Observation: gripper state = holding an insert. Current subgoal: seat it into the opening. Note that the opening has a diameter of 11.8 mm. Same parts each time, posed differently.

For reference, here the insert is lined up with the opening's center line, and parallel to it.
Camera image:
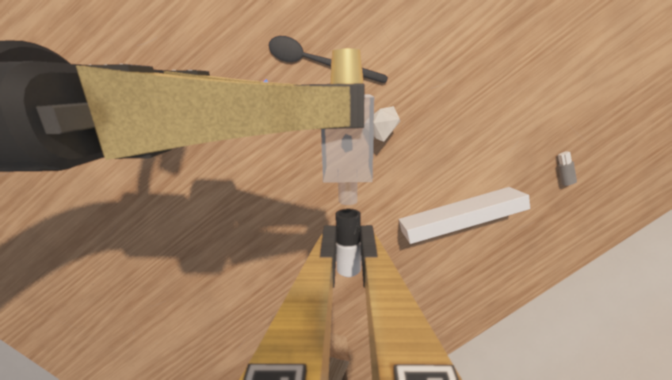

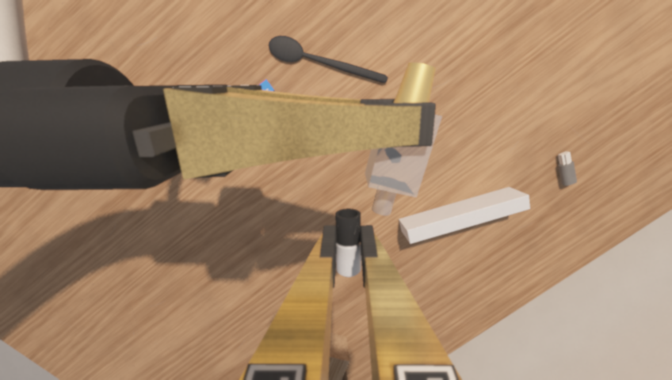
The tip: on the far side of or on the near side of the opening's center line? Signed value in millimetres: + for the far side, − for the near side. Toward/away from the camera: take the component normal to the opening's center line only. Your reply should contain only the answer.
-1.5
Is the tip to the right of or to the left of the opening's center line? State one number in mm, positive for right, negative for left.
19.5
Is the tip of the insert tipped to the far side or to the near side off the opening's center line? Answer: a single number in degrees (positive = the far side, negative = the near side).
-4

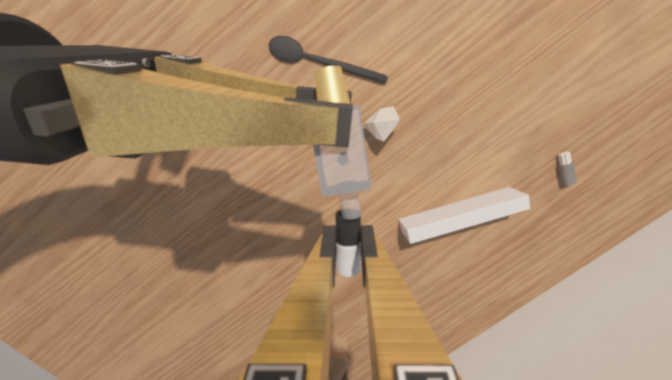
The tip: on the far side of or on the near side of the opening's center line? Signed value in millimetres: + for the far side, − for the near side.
-6.5
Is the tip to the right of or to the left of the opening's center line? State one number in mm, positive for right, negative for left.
2.2
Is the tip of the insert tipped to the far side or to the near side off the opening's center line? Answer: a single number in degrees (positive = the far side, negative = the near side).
-9
